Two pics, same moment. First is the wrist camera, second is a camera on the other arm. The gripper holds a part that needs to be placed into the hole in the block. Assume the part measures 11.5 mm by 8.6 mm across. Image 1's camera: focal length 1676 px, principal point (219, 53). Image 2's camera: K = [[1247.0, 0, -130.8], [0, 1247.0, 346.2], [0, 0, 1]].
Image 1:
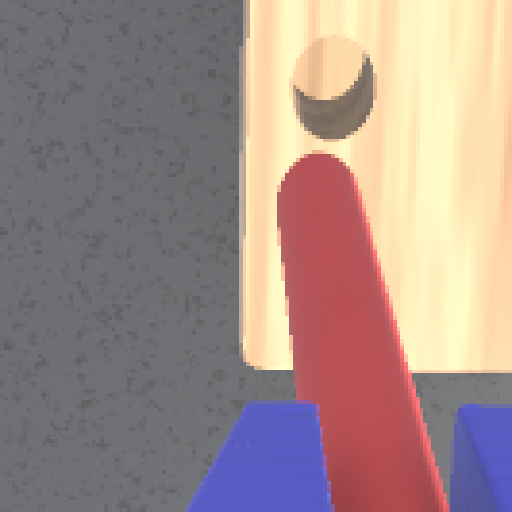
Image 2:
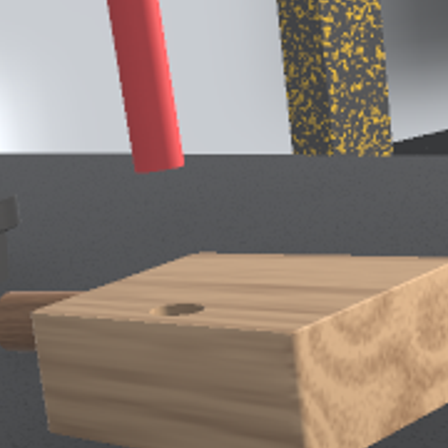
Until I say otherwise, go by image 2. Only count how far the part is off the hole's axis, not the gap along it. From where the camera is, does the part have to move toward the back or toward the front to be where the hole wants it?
back
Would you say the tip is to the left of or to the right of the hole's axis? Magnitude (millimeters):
Right, 0.2 mm
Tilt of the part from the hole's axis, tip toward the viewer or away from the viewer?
Toward
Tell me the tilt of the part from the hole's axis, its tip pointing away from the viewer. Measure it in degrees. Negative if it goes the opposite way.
-2
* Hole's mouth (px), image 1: (333, 88)
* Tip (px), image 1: (318, 206)
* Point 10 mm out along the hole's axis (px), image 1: (338, 112)
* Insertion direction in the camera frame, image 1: [0.00, -0.26, 0.97]
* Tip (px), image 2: (159, 168)
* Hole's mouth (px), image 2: (176, 309)
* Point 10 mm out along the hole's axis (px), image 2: (171, 265)
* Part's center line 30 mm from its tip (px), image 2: (136, 25)
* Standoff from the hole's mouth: 32.0 mm
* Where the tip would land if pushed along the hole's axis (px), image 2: (178, 314)
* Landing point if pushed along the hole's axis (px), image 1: (303, 114)
